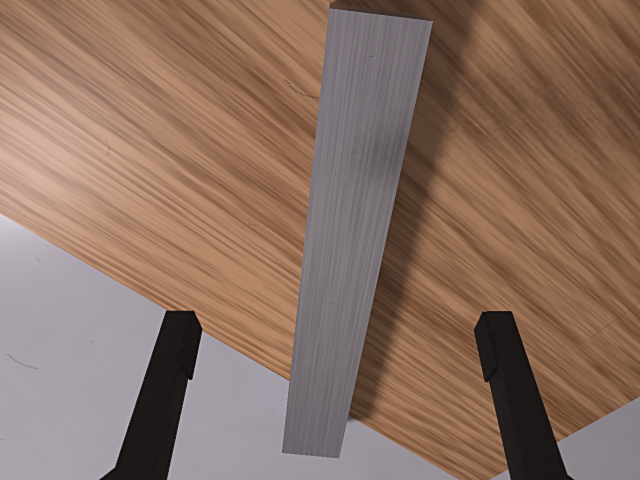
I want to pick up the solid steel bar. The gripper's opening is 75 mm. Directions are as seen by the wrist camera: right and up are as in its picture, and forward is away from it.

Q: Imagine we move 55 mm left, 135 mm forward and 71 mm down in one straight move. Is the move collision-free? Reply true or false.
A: false

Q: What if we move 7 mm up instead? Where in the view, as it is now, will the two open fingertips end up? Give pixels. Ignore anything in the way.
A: [198, 295] and [477, 295]

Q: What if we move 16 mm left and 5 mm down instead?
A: [138, 338] and [416, 339]

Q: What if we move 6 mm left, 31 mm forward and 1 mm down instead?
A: [205, 306] and [427, 306]

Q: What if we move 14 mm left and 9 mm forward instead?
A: [157, 314] and [416, 315]

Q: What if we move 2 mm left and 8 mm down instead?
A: [193, 349] and [471, 350]

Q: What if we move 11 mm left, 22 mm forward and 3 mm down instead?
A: [183, 316] and [419, 317]

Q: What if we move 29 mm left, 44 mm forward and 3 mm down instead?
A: [151, 306] and [355, 306]

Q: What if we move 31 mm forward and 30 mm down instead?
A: [223, 391] and [445, 393]
